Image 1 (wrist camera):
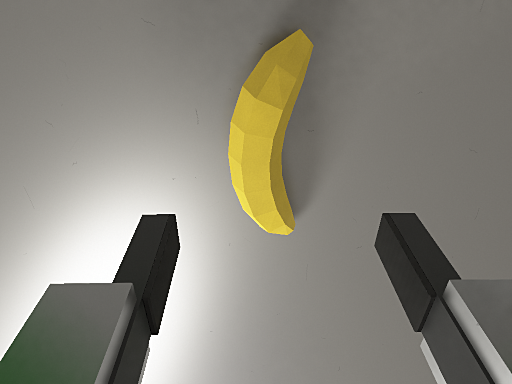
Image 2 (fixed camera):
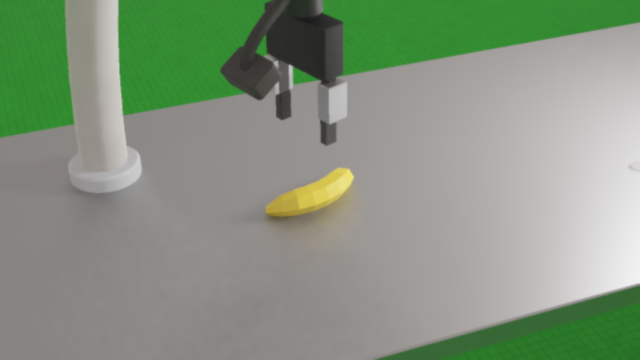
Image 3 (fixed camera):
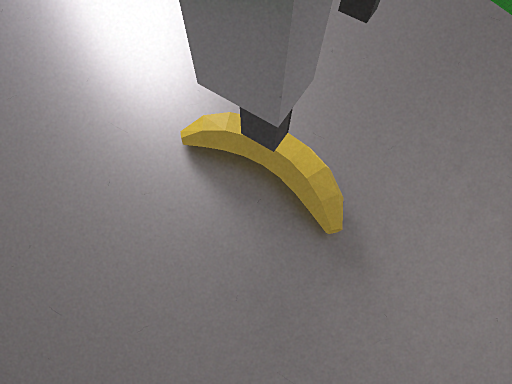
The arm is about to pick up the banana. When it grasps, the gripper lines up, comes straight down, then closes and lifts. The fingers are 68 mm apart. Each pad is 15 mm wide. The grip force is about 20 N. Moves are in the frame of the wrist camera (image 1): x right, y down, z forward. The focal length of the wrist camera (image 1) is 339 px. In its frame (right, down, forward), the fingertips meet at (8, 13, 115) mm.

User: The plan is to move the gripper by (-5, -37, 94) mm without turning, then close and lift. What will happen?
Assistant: It's held firmly, and lifts cleanly.

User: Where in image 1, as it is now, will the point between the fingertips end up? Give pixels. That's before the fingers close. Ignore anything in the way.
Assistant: (260, 152)

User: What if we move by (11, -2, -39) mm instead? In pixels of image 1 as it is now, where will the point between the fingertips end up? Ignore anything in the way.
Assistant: (338, 238)

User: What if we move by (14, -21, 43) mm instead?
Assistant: (302, 175)

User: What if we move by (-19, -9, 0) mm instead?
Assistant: (223, 202)

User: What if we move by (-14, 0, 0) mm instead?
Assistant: (237, 229)
